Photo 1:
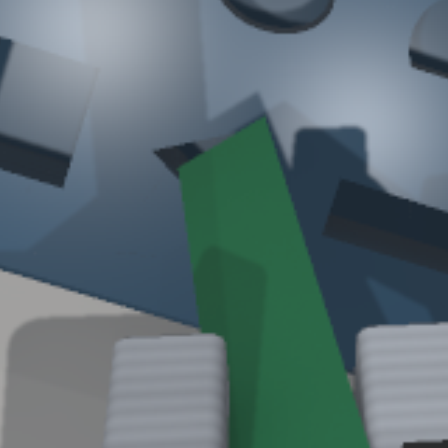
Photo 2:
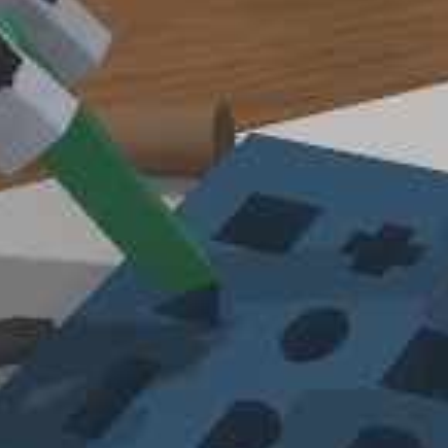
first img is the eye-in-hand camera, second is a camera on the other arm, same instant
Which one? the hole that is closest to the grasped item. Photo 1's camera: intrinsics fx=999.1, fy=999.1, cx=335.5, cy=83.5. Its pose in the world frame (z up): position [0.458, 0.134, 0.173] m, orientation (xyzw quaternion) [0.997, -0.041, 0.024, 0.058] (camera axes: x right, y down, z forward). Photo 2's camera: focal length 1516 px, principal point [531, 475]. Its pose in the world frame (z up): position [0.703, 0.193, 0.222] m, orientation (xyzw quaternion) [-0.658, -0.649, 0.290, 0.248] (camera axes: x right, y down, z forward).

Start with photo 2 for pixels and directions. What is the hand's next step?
Swing the grasped item's back end 21 degrees right, pivoting on its tip. Roll it 20 degrees clockwise, as seen from its back end. Move the grasped item 1.5 mm left and 4.9 mm farther from the camera. Then push it straight in.
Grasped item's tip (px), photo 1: [236, 162]
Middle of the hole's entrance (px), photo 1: [215, 170]
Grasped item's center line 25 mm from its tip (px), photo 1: [260, 263]
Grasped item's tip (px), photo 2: [194, 275]
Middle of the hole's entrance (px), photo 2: [195, 304]
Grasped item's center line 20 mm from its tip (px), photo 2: [139, 210]
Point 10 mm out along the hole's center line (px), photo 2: [184, 268]
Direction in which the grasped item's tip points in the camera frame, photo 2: [0.39, 0.55, 0.74]
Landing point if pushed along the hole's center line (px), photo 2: [205, 316]
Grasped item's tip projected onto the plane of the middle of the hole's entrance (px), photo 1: [239, 149]
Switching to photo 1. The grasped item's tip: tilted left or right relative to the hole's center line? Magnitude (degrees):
9 degrees left
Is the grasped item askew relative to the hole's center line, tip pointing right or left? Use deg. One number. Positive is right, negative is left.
-9
